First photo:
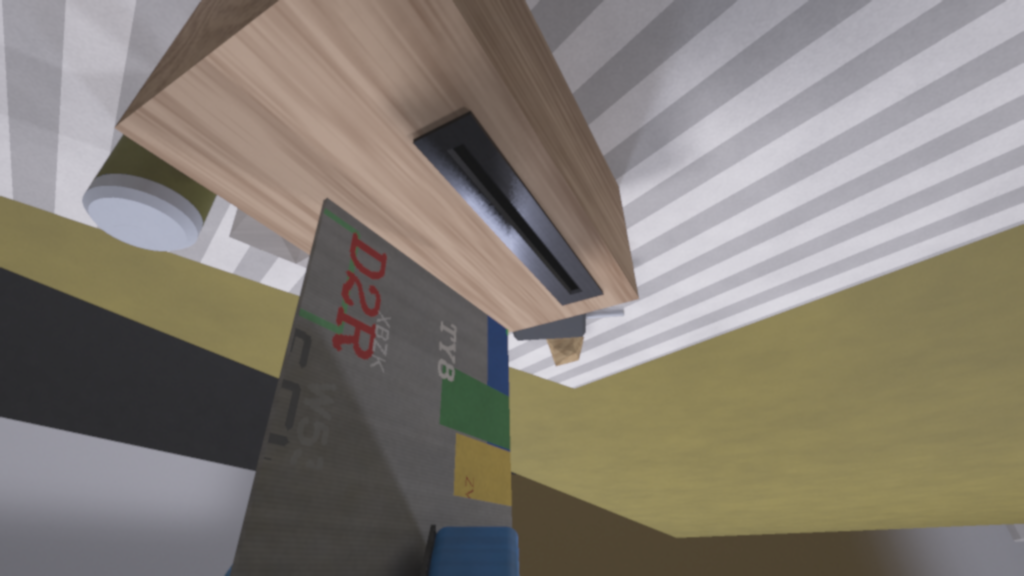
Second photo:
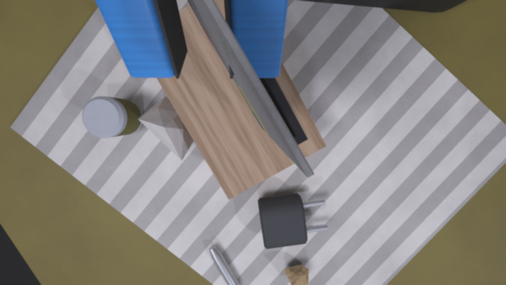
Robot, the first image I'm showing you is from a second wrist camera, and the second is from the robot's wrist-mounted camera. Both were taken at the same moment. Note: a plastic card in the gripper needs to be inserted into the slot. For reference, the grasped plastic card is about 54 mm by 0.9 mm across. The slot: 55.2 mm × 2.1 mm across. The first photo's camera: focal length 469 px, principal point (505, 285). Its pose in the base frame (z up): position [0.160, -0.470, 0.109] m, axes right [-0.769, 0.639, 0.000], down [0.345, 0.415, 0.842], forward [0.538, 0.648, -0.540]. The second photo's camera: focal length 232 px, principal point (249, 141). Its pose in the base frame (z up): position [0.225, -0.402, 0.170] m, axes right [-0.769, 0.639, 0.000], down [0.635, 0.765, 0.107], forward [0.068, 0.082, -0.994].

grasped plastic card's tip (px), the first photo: (435, 277)
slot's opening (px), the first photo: (527, 234)
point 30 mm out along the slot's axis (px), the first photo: (532, 360)
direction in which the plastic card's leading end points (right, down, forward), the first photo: [-0.01, -0.85, 0.52]
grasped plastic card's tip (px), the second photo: (233, 78)
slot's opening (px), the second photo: (269, 92)
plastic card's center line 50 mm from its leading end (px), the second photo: (222, 50)
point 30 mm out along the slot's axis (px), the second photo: (276, 84)
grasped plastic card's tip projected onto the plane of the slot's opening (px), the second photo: (235, 82)
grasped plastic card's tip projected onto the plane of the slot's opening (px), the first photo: (441, 220)

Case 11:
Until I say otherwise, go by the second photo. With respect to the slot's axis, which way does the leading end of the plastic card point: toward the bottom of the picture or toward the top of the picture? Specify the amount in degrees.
up, 1°

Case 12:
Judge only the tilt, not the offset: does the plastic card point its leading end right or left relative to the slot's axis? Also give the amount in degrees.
left, 1°

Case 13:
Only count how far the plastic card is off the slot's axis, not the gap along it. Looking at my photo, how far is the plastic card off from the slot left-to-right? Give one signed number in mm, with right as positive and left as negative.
-18.6 mm

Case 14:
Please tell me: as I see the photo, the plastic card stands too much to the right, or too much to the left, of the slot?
Too much to the left

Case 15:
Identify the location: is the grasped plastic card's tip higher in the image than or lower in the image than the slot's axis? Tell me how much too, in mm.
higher, 4.9 mm

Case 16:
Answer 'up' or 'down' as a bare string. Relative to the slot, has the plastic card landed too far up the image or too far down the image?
up

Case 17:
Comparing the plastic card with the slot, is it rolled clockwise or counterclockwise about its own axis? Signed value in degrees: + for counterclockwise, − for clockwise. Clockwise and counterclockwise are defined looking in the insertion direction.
+2

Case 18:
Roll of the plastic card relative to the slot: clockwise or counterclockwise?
counterclockwise

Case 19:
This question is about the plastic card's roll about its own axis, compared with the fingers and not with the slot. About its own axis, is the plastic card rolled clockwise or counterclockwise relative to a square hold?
counterclockwise

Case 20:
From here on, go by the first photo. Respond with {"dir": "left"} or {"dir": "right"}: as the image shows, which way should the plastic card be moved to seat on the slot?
{"dir": "right"}
